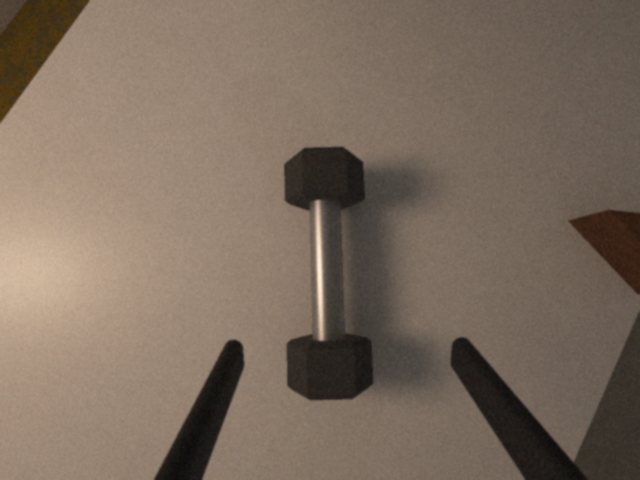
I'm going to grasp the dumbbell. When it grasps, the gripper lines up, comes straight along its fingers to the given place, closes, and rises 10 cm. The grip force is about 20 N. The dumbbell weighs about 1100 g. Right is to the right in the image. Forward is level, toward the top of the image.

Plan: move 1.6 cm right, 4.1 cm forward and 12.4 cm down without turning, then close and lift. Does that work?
Yes

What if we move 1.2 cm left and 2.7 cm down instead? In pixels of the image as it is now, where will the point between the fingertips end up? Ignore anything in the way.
(317, 342)

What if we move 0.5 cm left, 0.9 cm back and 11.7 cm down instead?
(327, 335)

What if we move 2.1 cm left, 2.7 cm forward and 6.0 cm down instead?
(302, 284)

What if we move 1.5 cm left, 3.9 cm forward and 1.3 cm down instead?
(311, 257)

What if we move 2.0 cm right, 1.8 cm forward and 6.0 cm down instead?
(374, 300)

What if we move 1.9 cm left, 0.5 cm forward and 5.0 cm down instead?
(304, 326)

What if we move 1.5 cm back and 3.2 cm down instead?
(342, 373)

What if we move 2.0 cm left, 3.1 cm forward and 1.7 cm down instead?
(299, 274)
